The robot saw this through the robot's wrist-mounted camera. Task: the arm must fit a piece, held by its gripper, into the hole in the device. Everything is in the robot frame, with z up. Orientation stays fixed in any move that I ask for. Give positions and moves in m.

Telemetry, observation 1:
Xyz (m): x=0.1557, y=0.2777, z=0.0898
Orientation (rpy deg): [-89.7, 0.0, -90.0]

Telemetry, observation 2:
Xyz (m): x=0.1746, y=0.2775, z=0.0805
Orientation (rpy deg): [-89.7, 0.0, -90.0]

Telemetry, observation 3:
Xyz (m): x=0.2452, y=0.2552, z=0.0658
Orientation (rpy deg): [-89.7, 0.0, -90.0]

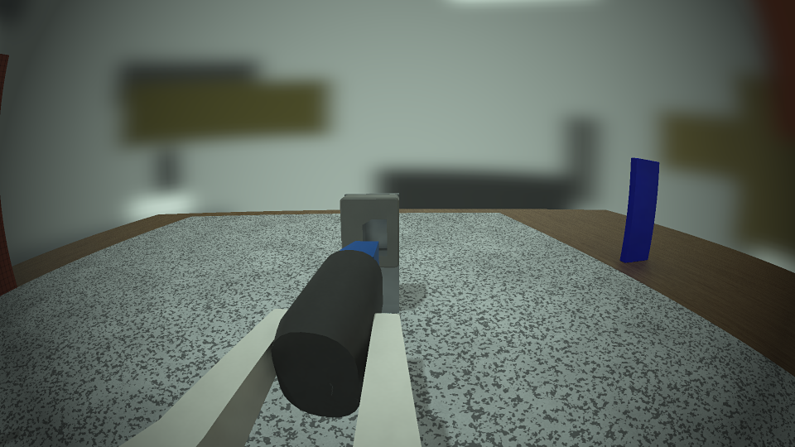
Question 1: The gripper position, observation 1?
x=0.1557, y=0.2777, z=0.0898
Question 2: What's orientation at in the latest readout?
[-89.7, 0.0, -90.0]
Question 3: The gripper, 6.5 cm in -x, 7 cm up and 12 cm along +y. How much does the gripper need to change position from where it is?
x=-0.0650, y=0.1200, z=0.0700
